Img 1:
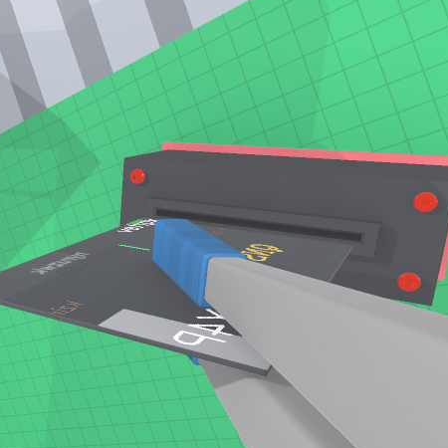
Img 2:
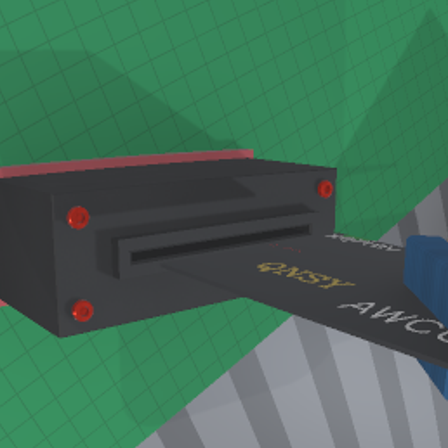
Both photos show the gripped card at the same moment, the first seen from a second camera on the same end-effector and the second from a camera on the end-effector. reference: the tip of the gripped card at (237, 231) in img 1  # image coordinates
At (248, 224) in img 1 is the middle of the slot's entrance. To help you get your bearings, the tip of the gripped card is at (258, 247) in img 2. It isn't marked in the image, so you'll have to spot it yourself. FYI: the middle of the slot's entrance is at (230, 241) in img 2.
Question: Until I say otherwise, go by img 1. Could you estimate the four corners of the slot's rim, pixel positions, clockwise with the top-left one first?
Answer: (156, 209), (359, 234), (358, 242), (156, 216)
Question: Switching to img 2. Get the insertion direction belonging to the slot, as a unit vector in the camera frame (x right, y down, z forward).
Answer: [-0.62, -0.20, 0.76]
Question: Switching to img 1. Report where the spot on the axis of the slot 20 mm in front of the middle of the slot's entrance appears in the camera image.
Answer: (227, 237)
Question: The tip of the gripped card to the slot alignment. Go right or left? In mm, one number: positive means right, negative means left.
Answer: 0.2
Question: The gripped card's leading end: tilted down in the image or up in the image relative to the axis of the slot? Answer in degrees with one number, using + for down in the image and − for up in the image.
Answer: 0
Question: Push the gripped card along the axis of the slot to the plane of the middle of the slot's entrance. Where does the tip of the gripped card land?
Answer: (247, 225)
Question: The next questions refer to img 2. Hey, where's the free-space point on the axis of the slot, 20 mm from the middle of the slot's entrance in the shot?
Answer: (288, 256)
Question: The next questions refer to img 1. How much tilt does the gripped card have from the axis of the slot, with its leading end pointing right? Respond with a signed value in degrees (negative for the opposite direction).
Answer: 0
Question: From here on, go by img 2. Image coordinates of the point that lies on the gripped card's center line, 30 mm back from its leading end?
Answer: (357, 274)
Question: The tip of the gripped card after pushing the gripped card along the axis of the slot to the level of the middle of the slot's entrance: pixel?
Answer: (231, 240)
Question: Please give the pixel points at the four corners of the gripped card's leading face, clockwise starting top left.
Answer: (165, 261), (333, 233), (333, 236), (165, 265)
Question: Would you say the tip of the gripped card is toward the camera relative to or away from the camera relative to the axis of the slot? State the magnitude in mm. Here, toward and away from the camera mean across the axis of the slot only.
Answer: Away, 0.1 mm
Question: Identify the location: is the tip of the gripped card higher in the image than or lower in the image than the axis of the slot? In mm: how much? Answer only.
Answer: Higher, 0.3 mm
